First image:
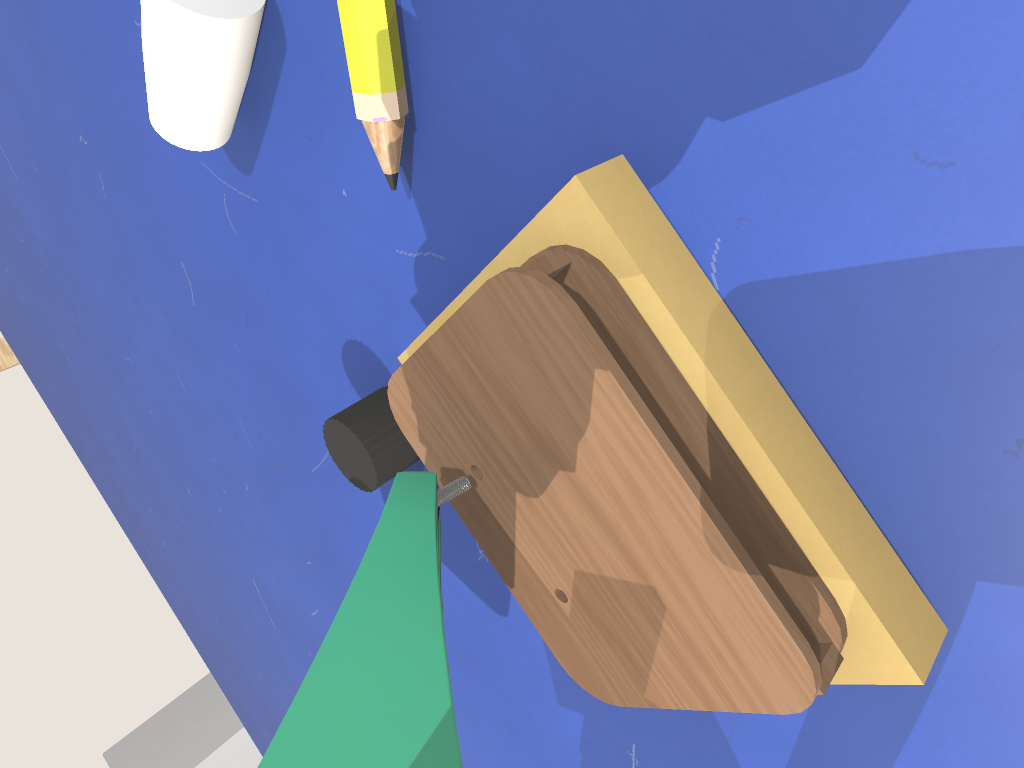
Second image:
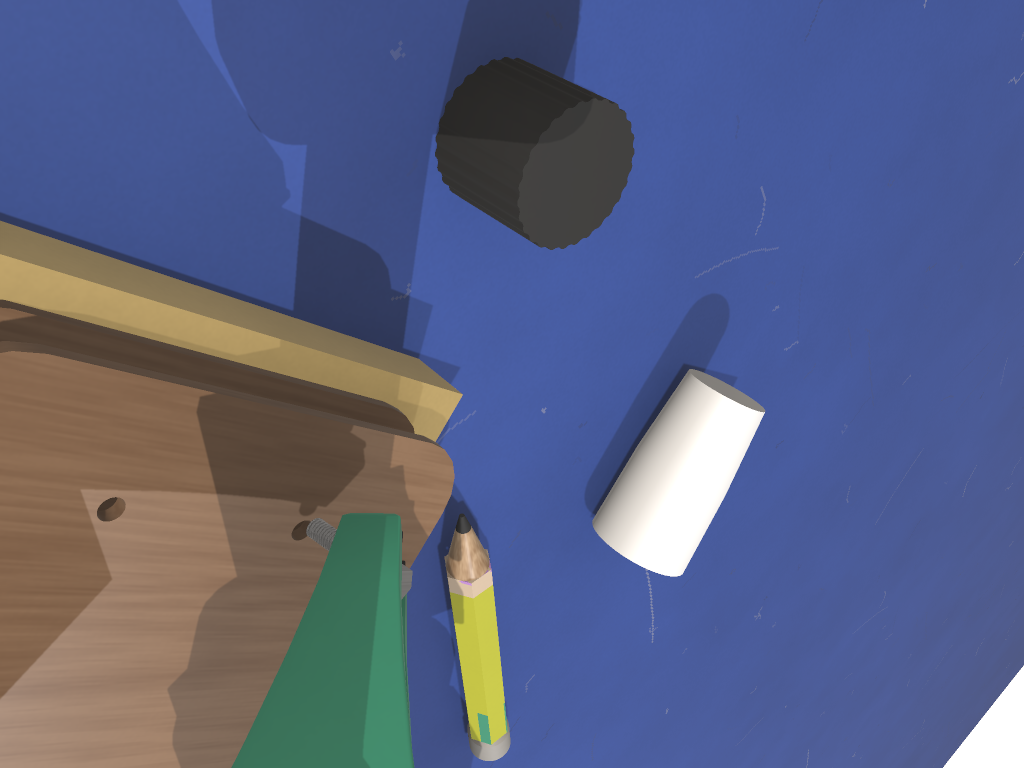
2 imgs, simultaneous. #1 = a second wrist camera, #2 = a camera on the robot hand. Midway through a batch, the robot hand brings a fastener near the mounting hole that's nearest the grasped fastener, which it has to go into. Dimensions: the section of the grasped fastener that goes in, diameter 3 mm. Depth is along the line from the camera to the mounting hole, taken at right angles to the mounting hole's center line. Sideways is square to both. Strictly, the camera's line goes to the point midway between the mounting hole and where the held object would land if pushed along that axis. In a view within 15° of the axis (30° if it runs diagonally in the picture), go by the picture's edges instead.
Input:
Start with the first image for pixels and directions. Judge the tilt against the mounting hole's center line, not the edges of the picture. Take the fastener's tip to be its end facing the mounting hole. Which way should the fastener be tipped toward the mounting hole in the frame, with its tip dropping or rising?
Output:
rising
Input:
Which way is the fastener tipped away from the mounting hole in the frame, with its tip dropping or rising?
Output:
dropping
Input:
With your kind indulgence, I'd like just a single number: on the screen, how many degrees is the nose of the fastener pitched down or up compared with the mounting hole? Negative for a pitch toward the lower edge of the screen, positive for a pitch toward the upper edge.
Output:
-7°
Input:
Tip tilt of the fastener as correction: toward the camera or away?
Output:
As correction, the tip should be tilted 6° away from the camera.
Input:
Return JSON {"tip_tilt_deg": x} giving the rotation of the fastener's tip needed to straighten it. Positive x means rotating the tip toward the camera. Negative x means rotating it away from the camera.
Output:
{"tip_tilt_deg": -6}
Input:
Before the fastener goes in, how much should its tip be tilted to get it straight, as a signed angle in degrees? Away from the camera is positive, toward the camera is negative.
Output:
+6°
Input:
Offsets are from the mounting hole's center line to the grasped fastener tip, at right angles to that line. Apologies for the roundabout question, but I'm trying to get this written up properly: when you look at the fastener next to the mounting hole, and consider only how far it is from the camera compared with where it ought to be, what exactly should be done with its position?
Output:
Move it closer to the camera
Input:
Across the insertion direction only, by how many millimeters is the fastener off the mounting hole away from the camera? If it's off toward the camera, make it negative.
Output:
+1.9 mm
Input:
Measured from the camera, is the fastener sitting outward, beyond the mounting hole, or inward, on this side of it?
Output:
Outward
